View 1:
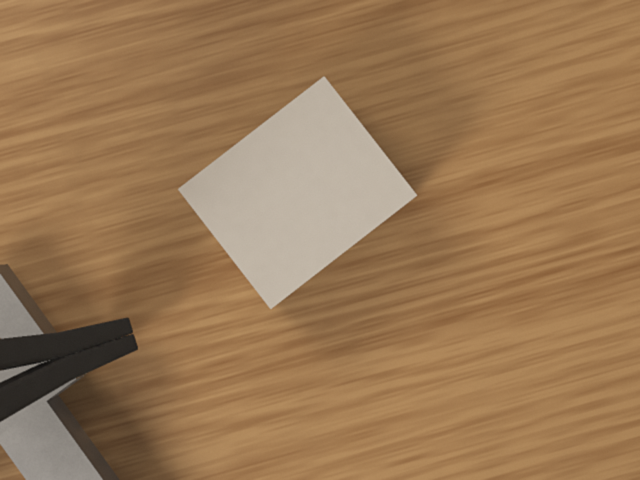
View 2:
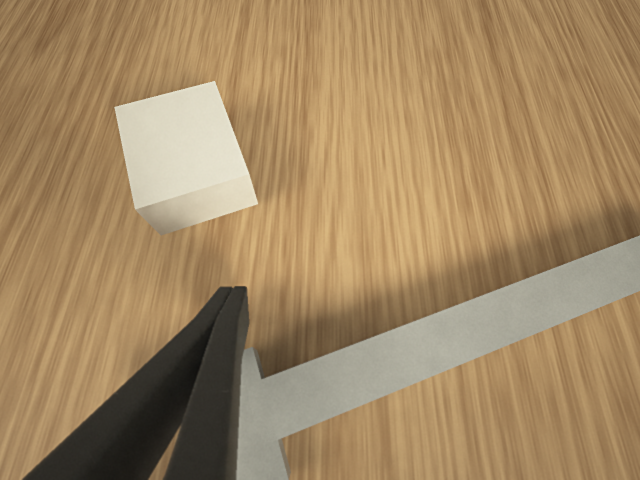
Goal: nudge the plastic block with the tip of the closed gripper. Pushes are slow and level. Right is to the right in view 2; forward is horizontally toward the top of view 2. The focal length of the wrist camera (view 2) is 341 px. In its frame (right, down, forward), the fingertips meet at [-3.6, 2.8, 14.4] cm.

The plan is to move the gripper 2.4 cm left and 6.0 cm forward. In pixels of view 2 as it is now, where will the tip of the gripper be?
[197, 184]

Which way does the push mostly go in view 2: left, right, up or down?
up

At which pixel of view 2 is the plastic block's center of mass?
[188, 156]

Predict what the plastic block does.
It slides along with almost no turn.
